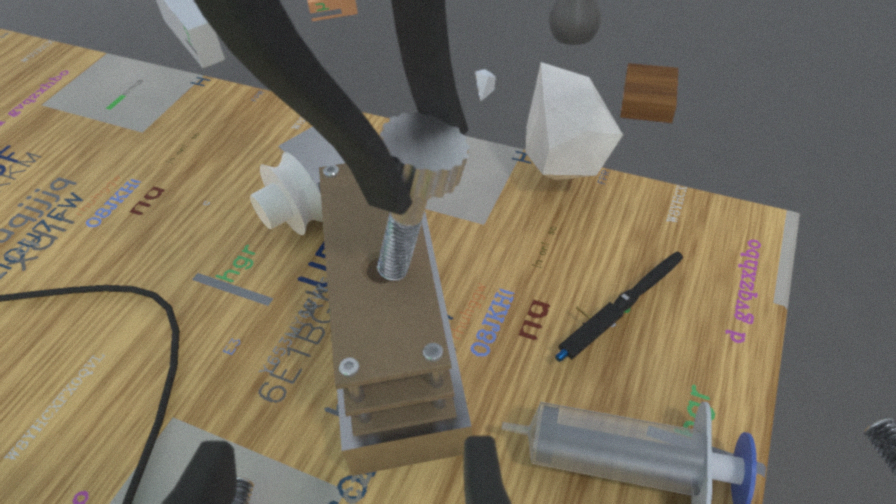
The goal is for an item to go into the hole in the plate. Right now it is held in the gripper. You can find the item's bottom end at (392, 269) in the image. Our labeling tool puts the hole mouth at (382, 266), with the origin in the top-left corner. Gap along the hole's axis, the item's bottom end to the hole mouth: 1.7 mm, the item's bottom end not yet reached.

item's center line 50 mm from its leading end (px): (417, 172)
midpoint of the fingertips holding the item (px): (421, 169)
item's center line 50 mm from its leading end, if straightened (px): (374, 173)
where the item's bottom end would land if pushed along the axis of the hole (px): (392, 272)
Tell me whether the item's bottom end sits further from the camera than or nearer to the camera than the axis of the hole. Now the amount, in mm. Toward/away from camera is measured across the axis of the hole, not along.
nearer, 3.6 mm
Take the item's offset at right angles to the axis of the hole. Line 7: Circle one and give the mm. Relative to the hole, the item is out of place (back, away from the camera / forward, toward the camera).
Forward, toward the camera, 3.6 mm
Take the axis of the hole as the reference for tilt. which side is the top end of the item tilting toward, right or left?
right
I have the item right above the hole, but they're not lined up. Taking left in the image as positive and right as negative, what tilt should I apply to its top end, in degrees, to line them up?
16°
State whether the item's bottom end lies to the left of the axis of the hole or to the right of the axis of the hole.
right
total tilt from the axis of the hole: 16°
